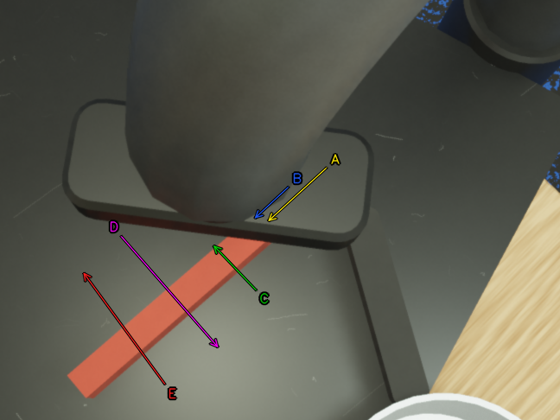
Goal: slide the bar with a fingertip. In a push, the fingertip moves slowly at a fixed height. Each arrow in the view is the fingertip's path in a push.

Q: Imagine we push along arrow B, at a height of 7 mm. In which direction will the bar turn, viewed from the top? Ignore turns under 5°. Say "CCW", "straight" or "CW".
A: straight
